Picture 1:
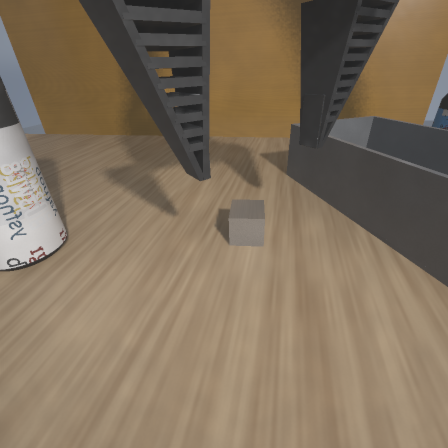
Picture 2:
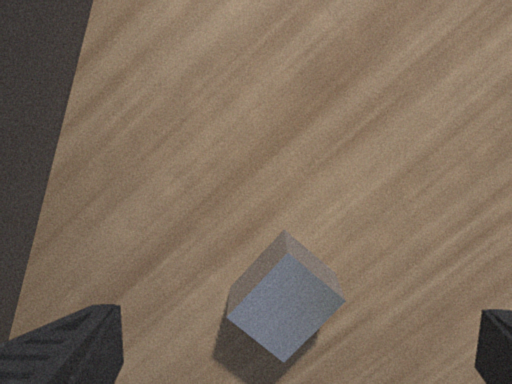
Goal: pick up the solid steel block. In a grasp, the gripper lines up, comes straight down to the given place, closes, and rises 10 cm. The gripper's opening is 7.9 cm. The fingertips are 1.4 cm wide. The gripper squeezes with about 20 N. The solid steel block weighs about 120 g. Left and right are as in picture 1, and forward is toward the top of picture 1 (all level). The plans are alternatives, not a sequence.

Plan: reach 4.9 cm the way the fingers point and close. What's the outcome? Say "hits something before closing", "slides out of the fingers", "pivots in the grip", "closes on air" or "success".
slides out of the fingers

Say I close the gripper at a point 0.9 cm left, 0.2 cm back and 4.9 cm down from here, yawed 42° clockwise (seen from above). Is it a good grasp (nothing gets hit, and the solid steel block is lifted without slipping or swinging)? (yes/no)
yes

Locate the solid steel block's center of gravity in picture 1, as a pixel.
(247, 222)

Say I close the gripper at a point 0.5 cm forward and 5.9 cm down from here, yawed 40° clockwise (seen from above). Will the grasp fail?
No

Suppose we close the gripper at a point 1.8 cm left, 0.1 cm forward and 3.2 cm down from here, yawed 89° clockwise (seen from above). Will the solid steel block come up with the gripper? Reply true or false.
false

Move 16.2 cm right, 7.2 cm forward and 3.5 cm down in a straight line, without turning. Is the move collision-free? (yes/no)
no

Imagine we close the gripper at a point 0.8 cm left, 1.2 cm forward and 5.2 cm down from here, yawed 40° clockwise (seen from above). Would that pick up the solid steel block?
Yes

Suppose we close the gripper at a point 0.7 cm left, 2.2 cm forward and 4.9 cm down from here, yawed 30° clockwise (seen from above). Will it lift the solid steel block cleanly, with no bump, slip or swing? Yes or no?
Yes

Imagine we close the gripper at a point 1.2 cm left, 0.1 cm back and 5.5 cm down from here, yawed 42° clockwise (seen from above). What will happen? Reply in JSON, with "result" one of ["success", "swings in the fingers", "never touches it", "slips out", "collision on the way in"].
{"result": "success"}

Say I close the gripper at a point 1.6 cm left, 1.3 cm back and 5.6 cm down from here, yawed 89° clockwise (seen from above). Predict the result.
A finger catches its edge, and pushes it aside.

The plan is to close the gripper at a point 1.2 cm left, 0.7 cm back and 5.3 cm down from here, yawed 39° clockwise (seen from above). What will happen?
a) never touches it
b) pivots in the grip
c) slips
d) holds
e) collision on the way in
d

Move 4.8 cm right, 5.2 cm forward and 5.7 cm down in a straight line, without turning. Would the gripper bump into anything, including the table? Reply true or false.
true
